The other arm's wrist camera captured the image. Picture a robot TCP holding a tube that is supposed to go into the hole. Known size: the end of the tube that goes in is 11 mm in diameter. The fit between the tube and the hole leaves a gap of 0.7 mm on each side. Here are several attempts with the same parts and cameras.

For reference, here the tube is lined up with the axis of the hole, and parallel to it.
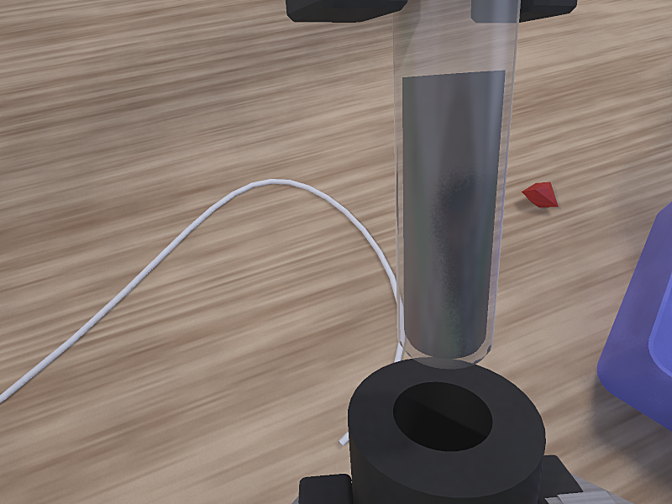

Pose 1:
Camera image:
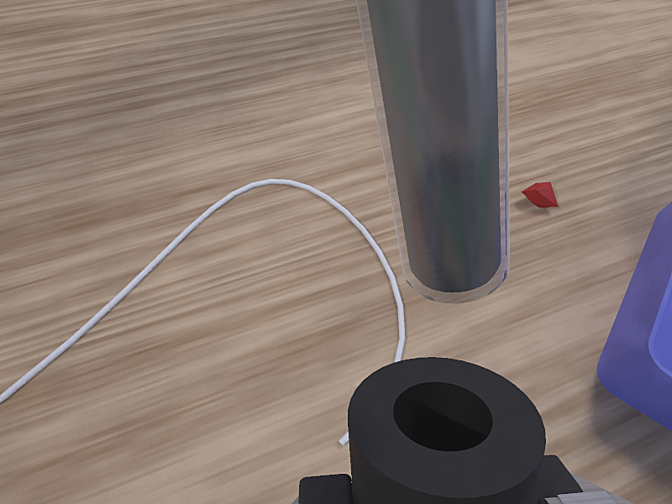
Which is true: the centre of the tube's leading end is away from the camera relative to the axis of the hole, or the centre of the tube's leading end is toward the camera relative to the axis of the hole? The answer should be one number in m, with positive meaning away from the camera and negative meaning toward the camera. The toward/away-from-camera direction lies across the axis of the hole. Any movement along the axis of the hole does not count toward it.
-0.0011
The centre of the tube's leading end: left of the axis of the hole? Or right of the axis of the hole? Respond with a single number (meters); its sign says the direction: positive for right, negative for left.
0.0010
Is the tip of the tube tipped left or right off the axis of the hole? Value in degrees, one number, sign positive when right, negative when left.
6.0

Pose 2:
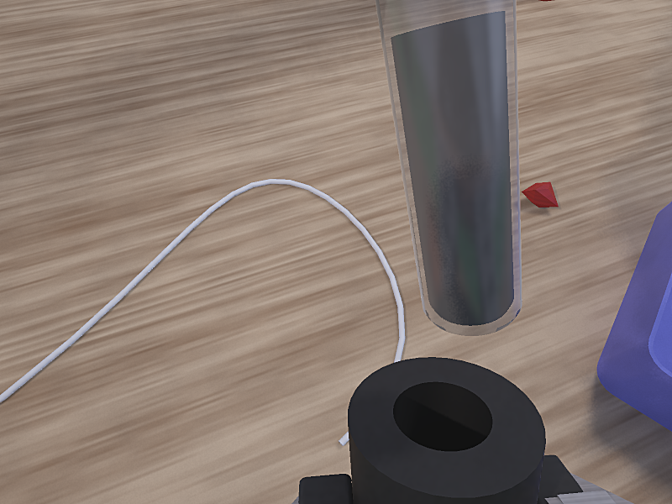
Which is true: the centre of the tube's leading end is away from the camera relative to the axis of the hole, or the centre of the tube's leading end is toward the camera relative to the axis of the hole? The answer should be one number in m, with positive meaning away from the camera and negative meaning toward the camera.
0.0012
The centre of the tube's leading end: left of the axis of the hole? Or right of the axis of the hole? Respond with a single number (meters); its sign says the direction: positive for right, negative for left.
0.0029
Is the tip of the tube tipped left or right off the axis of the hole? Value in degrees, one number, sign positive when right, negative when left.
6.7

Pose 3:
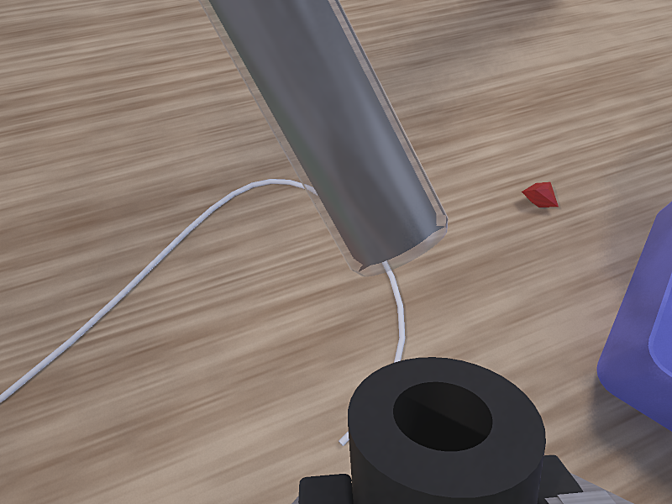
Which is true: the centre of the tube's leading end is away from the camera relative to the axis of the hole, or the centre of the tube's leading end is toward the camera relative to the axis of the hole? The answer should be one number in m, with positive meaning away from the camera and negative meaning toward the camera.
-0.0042
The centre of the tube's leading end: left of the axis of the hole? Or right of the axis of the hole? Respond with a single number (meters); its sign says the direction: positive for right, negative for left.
-0.0046
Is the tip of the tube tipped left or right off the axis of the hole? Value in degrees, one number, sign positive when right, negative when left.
26.6

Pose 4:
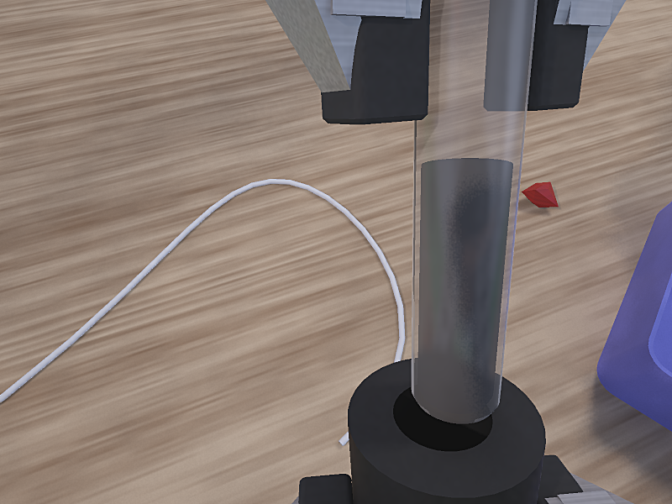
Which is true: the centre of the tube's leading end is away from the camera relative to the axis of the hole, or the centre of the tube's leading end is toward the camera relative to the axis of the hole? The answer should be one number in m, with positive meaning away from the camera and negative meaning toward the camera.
0.0015
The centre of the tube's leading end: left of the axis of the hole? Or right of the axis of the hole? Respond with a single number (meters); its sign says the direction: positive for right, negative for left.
0.0015
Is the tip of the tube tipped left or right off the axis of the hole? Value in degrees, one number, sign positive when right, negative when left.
-0.3

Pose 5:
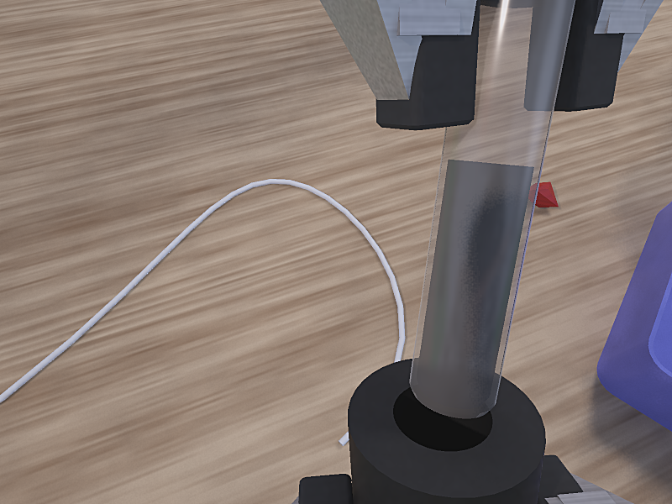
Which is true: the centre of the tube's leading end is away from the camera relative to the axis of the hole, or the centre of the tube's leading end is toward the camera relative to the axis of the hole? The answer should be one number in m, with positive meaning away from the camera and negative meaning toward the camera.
0.0019
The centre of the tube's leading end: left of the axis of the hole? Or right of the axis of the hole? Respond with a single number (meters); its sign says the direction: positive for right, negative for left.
0.0011
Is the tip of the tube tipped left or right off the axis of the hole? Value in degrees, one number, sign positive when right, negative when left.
-6.4

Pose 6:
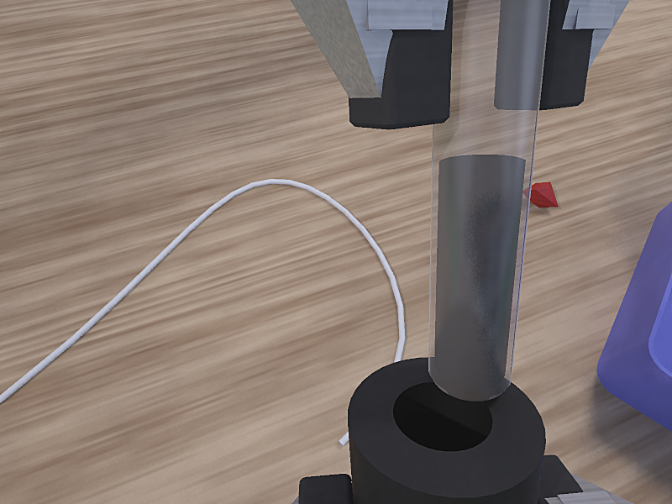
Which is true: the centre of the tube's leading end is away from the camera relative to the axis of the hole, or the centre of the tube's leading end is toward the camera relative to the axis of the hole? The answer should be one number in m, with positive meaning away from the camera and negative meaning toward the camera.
0.0066
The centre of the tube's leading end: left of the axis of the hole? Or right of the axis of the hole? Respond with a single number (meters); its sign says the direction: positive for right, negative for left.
0.0032
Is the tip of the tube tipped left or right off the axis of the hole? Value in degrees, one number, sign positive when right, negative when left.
0.0

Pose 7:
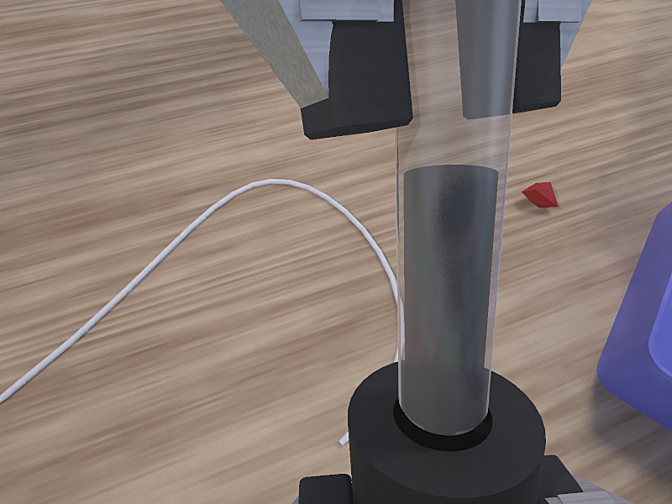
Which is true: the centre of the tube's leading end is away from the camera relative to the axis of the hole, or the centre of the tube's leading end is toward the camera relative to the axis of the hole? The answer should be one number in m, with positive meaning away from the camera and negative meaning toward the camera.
0.0000
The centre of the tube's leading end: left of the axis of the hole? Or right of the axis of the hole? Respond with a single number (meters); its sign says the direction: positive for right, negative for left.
0.0001
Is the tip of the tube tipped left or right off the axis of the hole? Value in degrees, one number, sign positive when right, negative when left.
0.0
